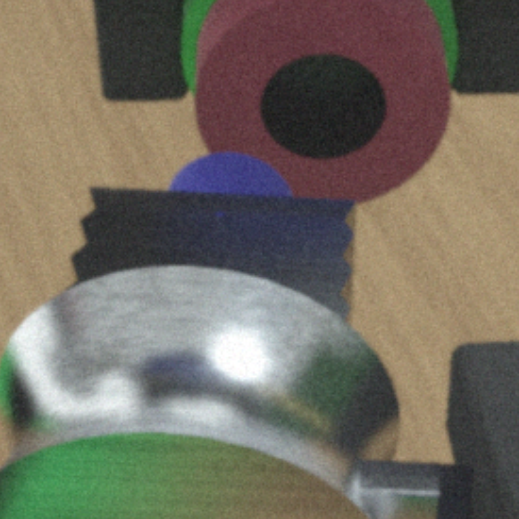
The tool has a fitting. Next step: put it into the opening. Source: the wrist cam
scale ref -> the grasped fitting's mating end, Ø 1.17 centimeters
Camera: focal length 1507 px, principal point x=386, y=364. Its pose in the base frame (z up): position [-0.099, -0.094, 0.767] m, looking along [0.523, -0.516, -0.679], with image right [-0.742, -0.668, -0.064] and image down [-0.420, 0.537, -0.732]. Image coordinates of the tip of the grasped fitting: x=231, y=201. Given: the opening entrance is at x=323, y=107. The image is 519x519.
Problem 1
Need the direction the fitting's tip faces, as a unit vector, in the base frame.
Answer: [0.65, -0.76, 0.02]
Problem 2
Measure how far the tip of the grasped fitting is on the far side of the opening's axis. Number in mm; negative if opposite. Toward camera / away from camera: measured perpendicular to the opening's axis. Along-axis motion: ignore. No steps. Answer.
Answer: 1.9
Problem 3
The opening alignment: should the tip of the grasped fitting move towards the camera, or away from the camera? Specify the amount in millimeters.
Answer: towards, 1.9 mm
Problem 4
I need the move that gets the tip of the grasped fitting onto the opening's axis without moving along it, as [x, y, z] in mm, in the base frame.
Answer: [-6.3, -6.3, 1.1]
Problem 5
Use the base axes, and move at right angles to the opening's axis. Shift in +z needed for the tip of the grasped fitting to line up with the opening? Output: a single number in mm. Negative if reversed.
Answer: 1.1
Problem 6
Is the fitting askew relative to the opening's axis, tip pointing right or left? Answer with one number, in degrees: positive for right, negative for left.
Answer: 5
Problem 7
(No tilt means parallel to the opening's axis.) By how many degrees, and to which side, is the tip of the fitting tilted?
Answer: 5° to the right
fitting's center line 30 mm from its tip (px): x=195, y=443
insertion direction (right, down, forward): [-0.06, -0.70, 0.71]
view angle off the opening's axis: 35°
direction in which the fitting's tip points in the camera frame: [0.02, -0.70, 0.72]
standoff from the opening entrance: 11.9 mm
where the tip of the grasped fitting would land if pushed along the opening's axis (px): x=232, y=125
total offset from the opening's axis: 9.0 mm
